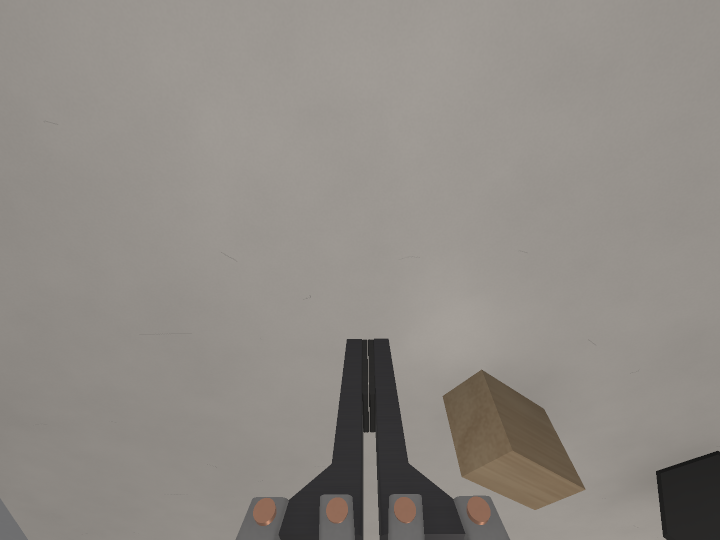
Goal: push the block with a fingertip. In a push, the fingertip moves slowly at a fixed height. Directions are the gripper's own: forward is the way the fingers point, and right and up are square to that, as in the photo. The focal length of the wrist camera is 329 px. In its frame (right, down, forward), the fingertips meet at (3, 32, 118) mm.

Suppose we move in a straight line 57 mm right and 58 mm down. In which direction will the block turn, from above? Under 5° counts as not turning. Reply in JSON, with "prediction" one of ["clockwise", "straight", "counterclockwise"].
{"prediction": "straight"}

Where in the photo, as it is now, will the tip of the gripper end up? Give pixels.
(496, 445)

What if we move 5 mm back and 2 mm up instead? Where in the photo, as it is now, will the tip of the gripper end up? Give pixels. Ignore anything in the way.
(368, 365)

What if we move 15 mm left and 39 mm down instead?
(334, 423)

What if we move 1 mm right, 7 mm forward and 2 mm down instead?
(371, 347)

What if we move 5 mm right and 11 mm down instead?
(380, 378)
